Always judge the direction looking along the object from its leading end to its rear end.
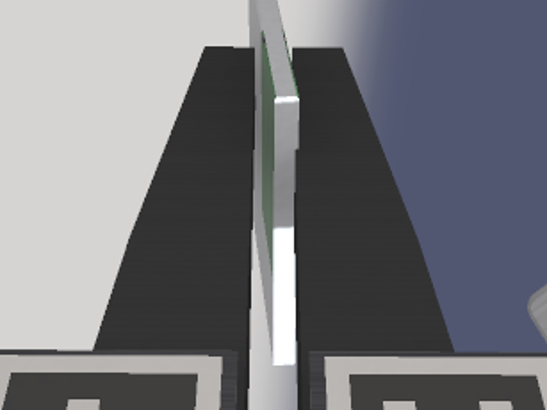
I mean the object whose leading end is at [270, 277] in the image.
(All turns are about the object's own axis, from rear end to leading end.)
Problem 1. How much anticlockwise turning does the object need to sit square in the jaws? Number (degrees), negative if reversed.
6
